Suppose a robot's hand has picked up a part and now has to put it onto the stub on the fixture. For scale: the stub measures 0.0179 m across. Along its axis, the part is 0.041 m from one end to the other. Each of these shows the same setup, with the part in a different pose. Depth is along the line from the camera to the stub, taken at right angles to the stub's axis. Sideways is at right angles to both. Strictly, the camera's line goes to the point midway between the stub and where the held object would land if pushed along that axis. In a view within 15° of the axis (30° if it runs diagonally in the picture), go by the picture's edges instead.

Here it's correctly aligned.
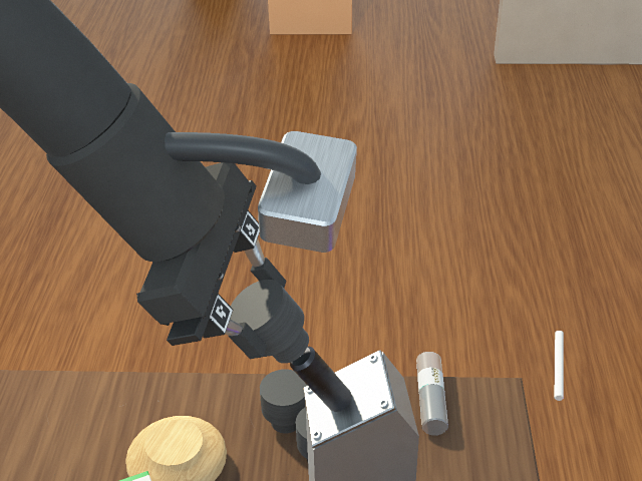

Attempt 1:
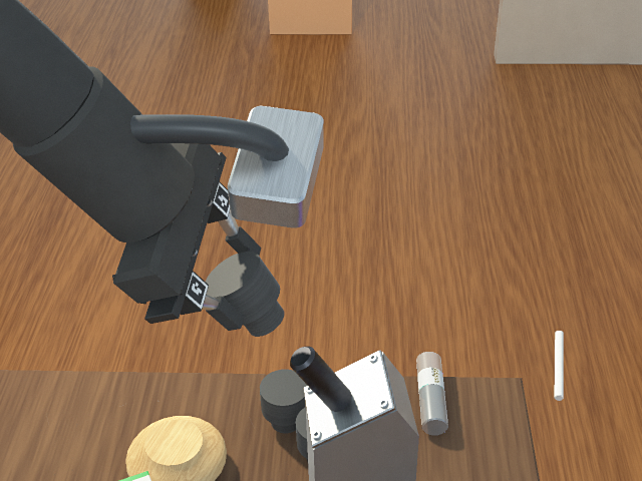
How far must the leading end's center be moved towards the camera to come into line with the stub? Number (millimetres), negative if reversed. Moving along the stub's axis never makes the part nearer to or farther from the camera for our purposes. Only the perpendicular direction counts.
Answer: 16.4
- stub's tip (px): x=300, y=356
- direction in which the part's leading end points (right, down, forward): [0.47, 0.72, 0.51]

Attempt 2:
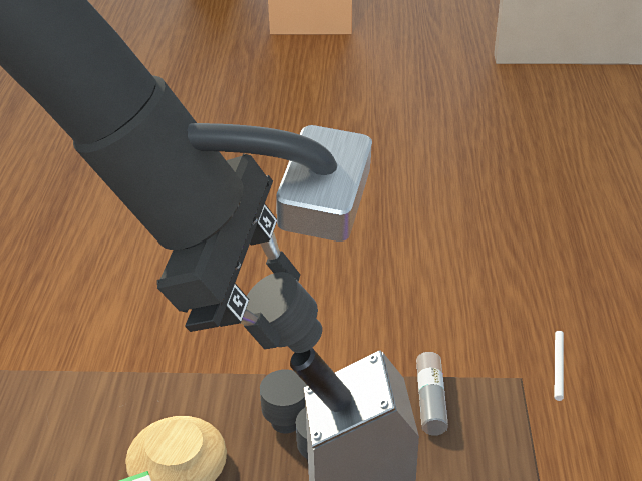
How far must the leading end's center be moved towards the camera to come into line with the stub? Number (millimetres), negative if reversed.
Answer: 10.3
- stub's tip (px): x=300, y=356
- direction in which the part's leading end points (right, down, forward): [0.50, 0.61, 0.61]

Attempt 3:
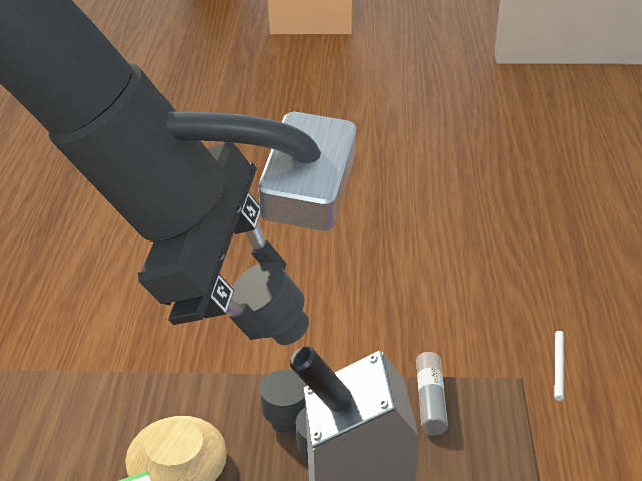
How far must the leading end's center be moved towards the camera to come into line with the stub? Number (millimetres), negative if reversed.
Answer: 7.5
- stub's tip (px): x=300, y=356
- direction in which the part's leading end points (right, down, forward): [0.50, 0.64, 0.59]
